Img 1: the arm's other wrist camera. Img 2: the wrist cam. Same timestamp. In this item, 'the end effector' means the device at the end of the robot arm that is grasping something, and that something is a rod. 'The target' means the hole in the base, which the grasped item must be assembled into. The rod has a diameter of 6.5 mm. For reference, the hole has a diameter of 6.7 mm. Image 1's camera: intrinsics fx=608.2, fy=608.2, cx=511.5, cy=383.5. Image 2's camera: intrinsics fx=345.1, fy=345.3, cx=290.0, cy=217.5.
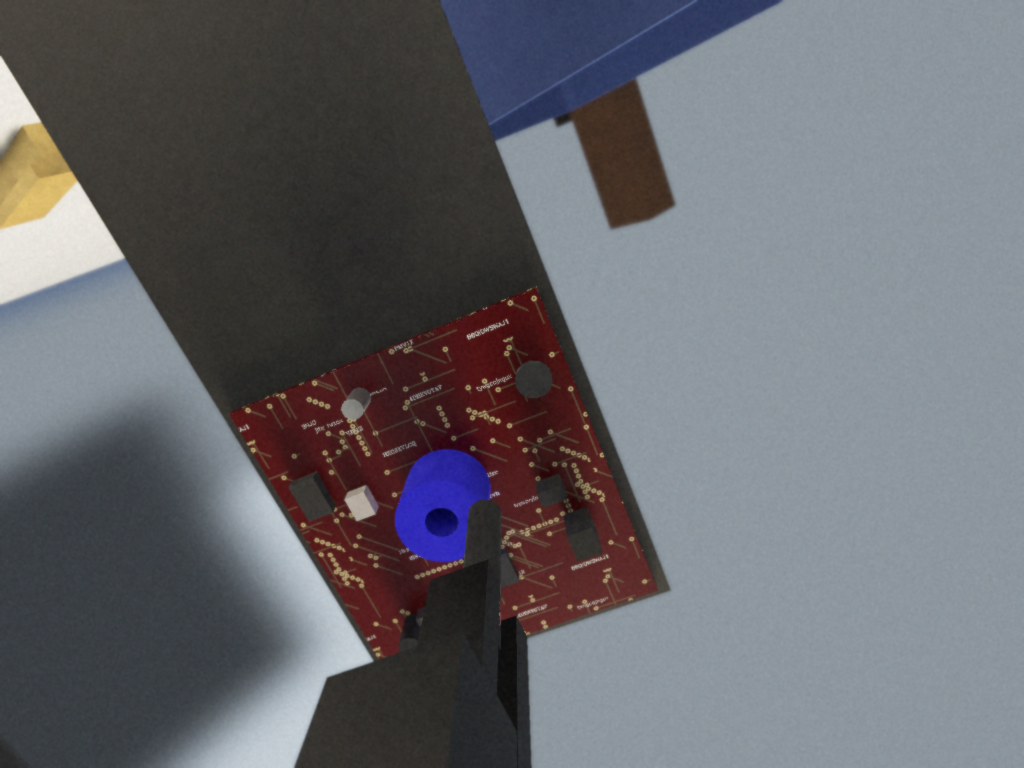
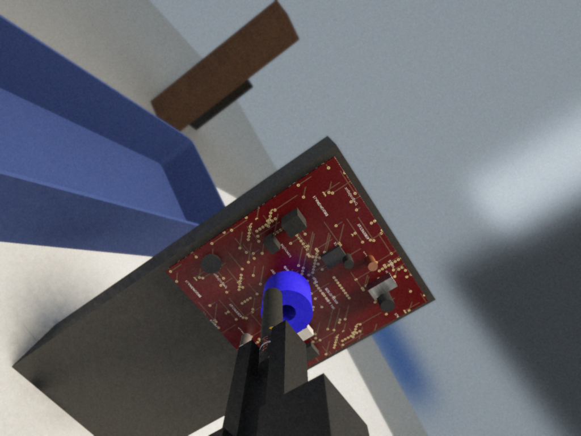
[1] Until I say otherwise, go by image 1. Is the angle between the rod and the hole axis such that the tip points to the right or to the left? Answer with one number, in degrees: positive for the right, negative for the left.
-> -1

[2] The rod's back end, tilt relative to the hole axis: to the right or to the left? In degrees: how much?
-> right, 1 degree

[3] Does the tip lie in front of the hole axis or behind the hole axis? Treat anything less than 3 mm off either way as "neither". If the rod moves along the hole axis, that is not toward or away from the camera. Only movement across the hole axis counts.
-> in front

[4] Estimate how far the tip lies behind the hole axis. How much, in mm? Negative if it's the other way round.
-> -4.2

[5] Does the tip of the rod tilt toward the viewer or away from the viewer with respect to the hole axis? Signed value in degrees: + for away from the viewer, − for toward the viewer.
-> -2
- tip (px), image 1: (484, 513)
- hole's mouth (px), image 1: (441, 522)
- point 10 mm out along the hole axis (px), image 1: (435, 551)
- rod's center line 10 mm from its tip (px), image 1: (483, 544)
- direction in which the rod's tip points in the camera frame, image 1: [-0.01, -0.37, 0.93]
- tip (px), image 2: (272, 295)
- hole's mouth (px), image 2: (286, 312)
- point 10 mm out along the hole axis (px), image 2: (286, 330)
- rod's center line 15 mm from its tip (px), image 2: (272, 321)
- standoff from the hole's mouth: 1.6 mm
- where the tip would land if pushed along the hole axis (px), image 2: (273, 293)
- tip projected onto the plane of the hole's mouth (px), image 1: (485, 509)

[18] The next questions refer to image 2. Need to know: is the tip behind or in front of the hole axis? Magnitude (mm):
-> in front, 7.7 mm

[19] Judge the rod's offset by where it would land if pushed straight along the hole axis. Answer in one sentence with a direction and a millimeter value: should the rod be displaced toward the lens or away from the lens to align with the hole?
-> It should be displaced 7.7 mm away from the lens.
